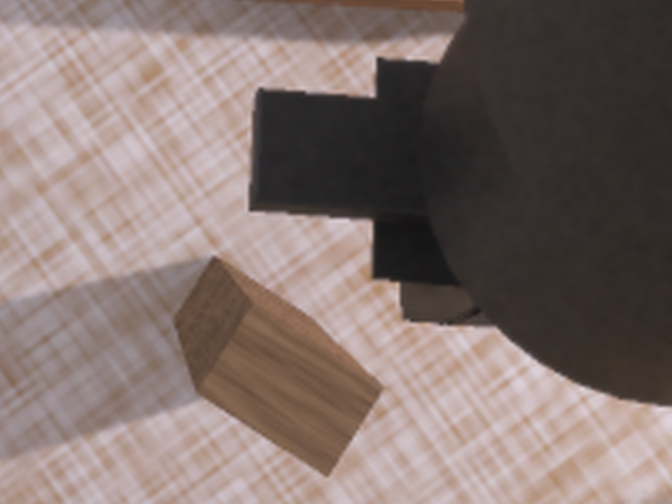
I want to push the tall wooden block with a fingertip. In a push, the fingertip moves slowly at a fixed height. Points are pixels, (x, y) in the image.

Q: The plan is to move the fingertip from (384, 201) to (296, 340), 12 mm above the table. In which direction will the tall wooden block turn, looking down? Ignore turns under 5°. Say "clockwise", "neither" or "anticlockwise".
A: clockwise

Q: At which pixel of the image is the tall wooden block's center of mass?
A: (261, 348)

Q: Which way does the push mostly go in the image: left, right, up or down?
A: down
